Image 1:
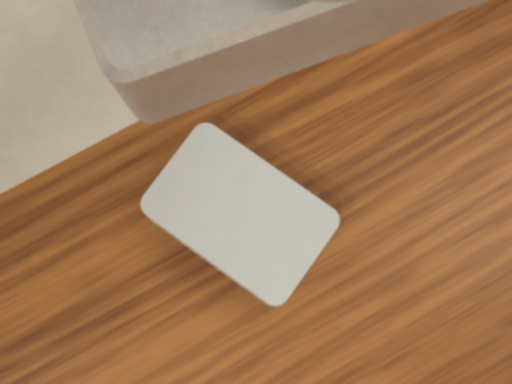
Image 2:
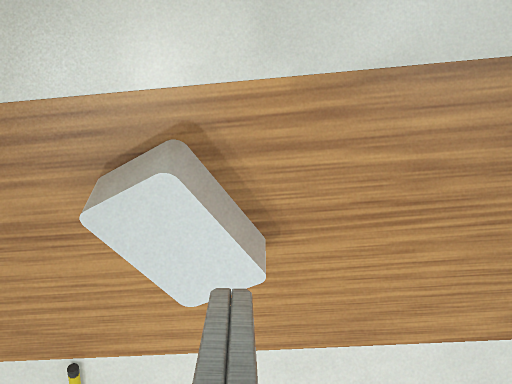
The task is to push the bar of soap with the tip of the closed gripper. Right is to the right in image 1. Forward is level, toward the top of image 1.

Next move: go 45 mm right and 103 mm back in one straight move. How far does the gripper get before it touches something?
All the way
